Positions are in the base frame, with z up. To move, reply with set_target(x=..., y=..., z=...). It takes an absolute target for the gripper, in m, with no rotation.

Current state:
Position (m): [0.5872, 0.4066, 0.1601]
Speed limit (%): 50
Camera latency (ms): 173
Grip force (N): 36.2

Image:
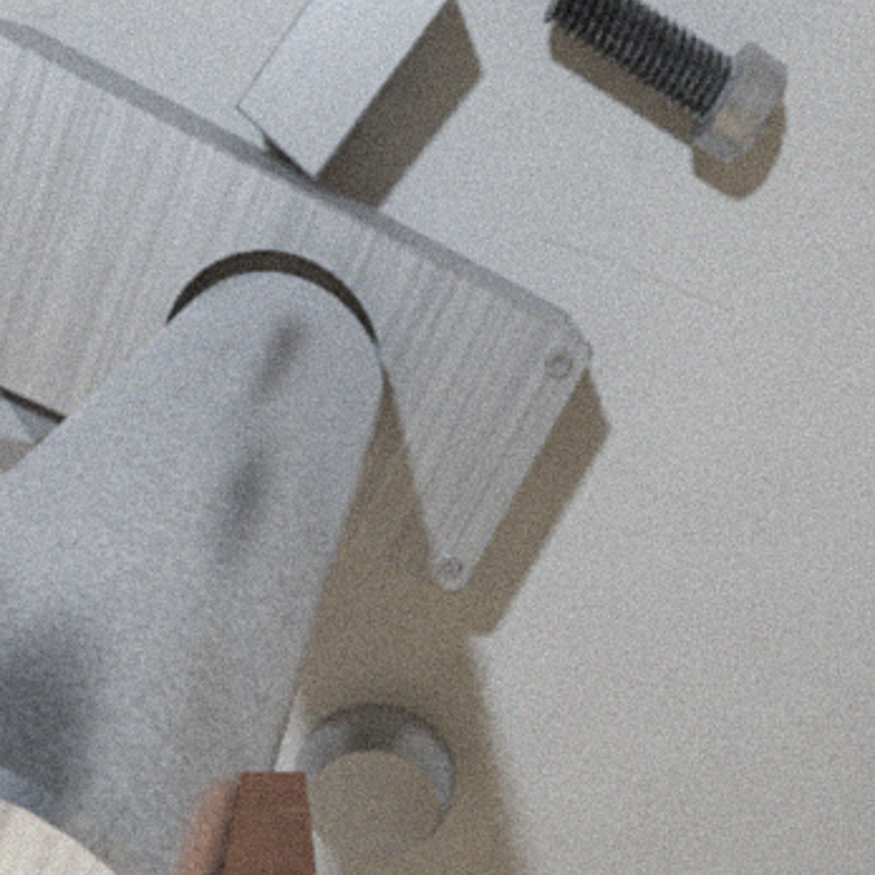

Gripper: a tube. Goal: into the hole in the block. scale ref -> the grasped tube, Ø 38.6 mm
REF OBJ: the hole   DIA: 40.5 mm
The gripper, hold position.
set_target(x=0.5872, y=0.4066, z=0.1601)
